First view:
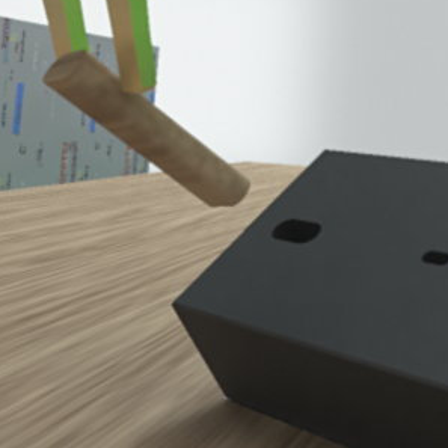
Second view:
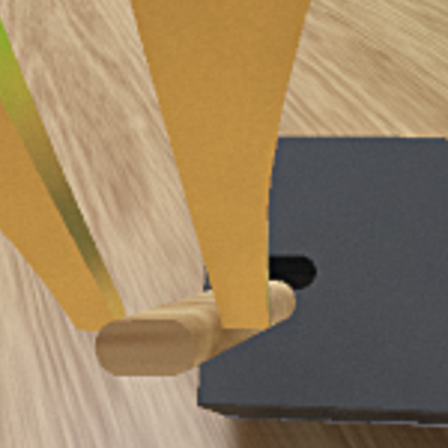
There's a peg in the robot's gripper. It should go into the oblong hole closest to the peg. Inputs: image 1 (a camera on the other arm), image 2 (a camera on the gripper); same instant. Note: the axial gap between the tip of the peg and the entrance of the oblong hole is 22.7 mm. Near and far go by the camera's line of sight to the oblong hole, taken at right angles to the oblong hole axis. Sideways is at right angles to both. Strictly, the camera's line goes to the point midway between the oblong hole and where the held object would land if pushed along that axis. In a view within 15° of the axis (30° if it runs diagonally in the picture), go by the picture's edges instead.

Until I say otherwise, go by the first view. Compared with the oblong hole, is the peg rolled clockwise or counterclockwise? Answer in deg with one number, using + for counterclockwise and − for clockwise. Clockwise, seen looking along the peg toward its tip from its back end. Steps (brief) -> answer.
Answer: Across its tip, its midline runs from (221, 207) to (236, 178)
Matched to the oblong hole, that would run from (220, 207) to (236, 178)
So it's rolled about 2° counterclockwise
=> 2

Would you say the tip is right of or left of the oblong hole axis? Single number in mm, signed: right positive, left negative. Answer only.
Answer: -10.9

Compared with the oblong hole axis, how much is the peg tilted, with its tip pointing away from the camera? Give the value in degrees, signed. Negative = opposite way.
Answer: 4

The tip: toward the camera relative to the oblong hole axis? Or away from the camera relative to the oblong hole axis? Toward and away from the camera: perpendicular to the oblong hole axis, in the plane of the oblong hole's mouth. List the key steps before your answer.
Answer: The first view: tip at (228, 192), oblong hole at (296, 231)
The second view: tip at (257, 301), oblong hole at (281, 272)
Let g be the gap along the axis, d the offset away from the first view's camera, and s the offset to the right in the first view
s ≈ -10.9 mm
In the first view it looks 16.1 mm out along the axis: 0.84 g + 0.53 d + 0.01 s = 16.1
In the second view it looks -3.0 mm out along the axis: 0.29 g + 0.85 d + 0.45 s = -3.0
Solving: g = 22.8 mm, d = -5.5 mm
=> Toward
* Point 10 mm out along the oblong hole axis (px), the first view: (282, 202)
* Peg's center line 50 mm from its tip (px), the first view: (70, 71)
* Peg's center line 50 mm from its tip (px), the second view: (149, 346)
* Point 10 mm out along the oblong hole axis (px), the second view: (275, 260)
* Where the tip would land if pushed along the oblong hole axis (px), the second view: (273, 323)
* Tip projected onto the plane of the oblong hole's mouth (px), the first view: (263, 261)
